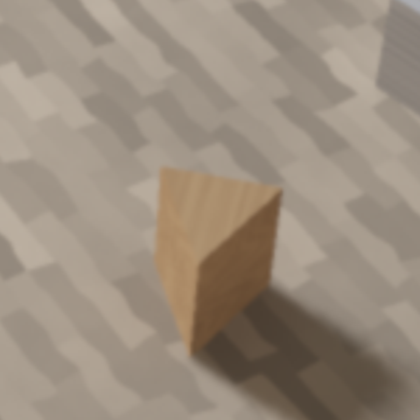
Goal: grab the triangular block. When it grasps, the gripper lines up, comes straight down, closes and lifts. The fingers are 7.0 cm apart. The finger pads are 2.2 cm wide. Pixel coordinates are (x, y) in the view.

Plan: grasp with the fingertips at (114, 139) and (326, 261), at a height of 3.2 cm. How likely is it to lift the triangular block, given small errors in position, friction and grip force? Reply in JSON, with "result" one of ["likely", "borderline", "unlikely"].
{"result": "likely"}
